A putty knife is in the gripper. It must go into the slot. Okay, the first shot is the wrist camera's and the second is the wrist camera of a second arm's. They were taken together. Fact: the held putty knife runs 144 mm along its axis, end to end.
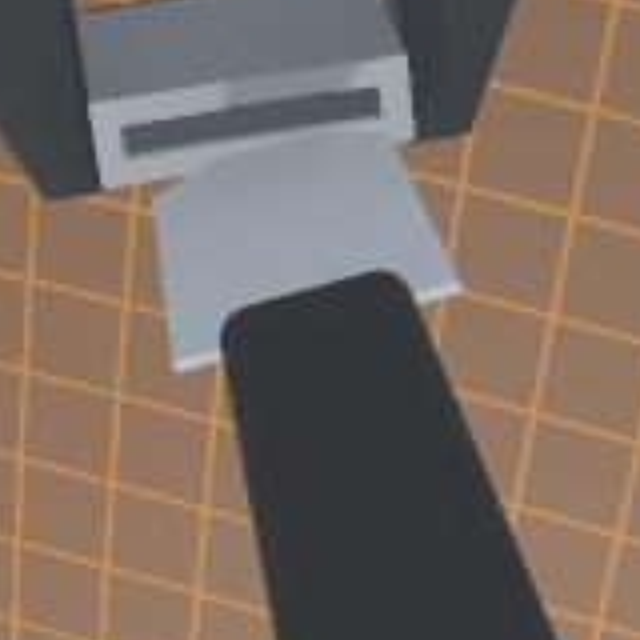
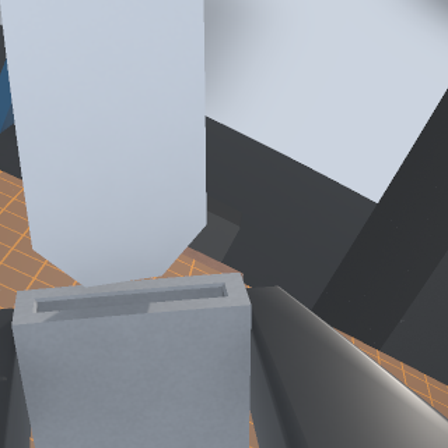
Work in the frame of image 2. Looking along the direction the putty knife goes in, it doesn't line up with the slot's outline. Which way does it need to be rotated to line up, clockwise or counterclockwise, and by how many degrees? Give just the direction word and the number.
clockwise 7.3
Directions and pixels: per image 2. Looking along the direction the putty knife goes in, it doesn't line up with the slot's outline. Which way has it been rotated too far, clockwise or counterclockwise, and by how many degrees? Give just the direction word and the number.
counterclockwise 7.3
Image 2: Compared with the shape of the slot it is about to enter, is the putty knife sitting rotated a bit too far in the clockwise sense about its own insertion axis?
No
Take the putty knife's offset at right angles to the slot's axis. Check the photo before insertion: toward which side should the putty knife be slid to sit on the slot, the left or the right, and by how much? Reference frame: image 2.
The right, 0.7 mm
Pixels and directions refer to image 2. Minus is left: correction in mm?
0.7 mm
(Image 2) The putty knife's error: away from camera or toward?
Away from the camera.
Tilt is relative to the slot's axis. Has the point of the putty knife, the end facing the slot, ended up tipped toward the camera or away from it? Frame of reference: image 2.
Away from it
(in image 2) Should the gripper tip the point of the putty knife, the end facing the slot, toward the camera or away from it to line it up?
Toward the camera
